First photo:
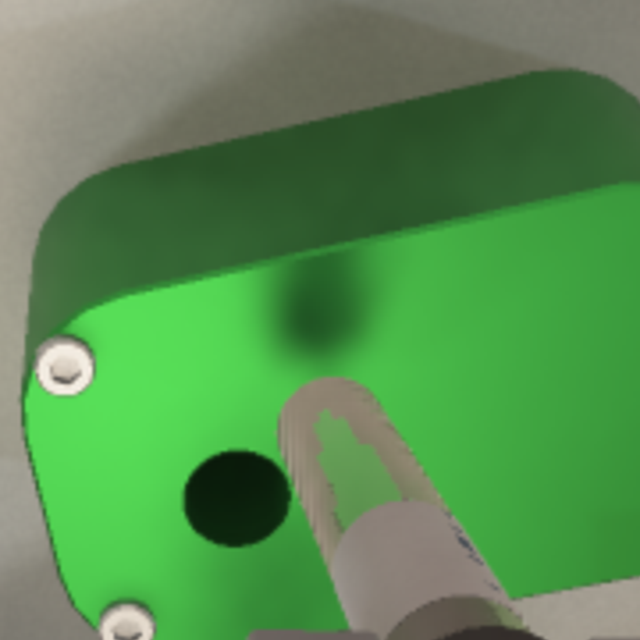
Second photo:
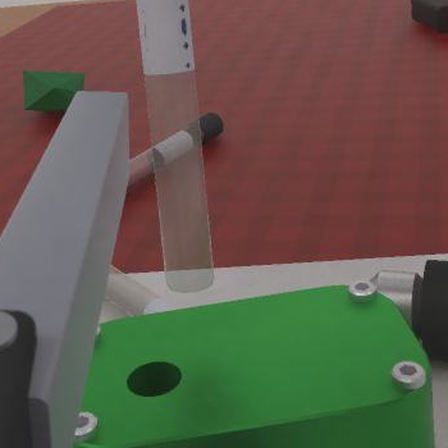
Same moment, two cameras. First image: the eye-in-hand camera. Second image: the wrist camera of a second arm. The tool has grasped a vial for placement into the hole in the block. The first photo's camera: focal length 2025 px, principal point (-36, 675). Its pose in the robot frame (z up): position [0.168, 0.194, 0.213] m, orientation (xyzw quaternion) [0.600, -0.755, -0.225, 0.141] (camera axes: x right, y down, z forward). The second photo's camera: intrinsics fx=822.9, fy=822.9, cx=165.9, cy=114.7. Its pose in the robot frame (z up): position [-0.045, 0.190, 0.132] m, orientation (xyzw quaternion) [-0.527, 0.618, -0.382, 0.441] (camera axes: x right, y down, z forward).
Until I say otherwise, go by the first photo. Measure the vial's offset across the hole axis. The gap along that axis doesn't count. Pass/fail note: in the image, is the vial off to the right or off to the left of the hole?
Off to the right
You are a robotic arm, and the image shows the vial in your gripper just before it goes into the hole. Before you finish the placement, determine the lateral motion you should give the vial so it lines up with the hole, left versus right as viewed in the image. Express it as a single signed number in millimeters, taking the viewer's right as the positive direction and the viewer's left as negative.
-9.3 mm
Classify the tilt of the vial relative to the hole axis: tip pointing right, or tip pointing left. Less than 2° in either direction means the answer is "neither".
left
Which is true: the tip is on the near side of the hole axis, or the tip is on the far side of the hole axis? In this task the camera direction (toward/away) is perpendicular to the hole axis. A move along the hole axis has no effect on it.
near side
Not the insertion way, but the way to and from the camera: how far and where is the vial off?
10.8 mm too close to the camera
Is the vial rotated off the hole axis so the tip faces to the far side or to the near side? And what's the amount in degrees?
far side, 10°
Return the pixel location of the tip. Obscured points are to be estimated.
(329, 427)
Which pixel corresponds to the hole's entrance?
(236, 499)
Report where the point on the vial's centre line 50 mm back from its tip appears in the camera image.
(424, 608)
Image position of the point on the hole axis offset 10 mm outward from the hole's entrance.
(242, 547)
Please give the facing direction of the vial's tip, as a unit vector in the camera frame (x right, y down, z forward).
[0.05, -0.34, 0.94]
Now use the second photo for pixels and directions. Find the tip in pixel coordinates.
(190, 284)
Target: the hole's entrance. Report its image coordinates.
(154, 378)
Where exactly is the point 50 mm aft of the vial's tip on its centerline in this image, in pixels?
(164, 23)
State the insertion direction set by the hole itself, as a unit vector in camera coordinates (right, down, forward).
[0.14, 0.94, 0.32]
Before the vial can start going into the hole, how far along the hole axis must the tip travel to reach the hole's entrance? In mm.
11.8 mm
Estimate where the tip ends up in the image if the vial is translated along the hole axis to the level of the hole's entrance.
(198, 337)
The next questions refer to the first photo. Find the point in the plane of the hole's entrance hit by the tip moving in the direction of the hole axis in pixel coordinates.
(316, 374)
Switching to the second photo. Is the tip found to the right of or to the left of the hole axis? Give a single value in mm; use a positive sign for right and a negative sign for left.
9.6
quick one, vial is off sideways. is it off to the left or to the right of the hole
to the right
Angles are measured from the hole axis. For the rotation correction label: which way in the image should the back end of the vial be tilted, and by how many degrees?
Left, 3°
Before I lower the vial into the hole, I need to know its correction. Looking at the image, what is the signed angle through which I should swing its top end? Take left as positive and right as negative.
3°
